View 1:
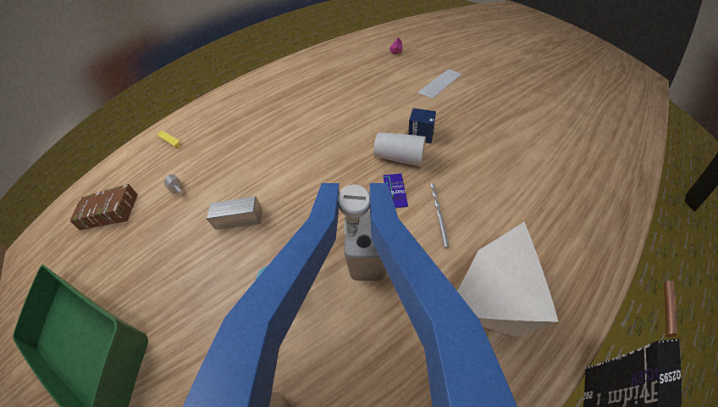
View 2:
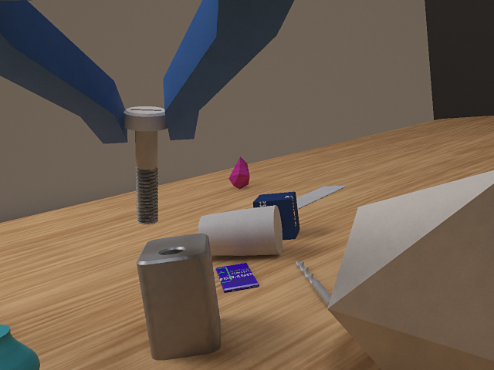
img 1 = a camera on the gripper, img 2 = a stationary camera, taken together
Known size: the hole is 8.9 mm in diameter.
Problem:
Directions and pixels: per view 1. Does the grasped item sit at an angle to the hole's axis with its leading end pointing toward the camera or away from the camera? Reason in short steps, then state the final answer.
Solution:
Leading end at (350, 231)
30 mm back along its center line: (353, 208)
If it were straight, that would be at (344, 199)
The difference has a component of 9.4 px toward the camera
At about 1.57 px/mm, that's 9.4 / 1.57 = 6.0 mm
Its top leans asin(6.0 / 30) = 12° that way, so its leading end points away from the camera
Answer: away
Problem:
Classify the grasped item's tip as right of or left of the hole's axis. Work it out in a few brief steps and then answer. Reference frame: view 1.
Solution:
Leading end at (350, 231), hole at (364, 241)
Gap along the axis ≈ 12.5 mm
Pushed straight in, it lands at (352, 241)
Its miss has a component of 11.4 px left
Scale that way ≈ 1.61 px/mm
Offset = 11.4 / 1.61 = 7.1 mm
Answer: left
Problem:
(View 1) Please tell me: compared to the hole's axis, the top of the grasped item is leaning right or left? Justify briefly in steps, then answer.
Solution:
Leading end at (350, 231)
30 mm back along its center line: (353, 208)
If it were straight, that would be at (344, 199)
The difference has a component of 7.4 px right
At about 2.0 px/mm, that's 7.4 / 2.0 = 3.7 mm
Its top leans asin(3.7 / 30) = 7° that way, so its leading end points left
Answer: right
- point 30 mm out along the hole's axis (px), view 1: (360, 212)
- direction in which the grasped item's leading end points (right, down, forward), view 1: [-0.07, 0.46, 0.89]
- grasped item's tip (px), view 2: (147, 221)
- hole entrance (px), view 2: (171, 250)
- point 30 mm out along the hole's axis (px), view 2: (159, 171)
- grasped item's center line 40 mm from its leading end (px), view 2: (146, 113)
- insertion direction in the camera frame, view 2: [0.13, 0.98, 0.15]
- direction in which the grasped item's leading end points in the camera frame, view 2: [-0.04, 0.95, 0.31]
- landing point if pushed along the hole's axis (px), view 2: (152, 253)
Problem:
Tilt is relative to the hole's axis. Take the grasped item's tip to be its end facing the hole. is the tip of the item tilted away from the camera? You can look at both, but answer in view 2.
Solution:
yes
